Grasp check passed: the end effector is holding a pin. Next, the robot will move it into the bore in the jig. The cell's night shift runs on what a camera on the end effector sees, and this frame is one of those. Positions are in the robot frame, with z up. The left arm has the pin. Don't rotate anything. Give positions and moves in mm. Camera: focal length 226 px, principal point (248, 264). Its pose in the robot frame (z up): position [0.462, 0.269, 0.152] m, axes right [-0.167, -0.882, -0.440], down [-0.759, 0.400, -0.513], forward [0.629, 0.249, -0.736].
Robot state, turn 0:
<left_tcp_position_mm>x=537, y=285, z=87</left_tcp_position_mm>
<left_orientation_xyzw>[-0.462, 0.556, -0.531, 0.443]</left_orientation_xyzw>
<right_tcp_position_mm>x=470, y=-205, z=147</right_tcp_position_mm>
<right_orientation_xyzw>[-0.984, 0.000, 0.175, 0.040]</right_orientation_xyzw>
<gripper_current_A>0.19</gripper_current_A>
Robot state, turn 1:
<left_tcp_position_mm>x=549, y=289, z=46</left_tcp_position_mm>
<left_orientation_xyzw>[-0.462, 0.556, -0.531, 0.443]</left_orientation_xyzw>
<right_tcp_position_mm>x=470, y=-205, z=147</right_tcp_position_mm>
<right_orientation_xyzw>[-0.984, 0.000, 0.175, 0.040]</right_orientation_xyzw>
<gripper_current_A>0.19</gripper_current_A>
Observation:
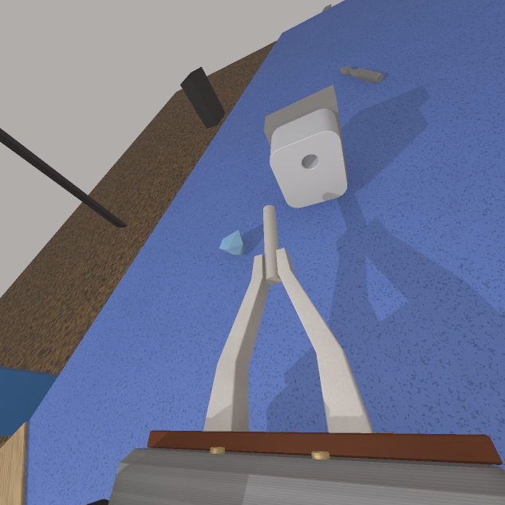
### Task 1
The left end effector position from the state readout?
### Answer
x=549, y=289, z=46
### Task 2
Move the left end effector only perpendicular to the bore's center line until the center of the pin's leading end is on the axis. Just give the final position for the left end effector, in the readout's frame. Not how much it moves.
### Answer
x=540, y=259, z=48
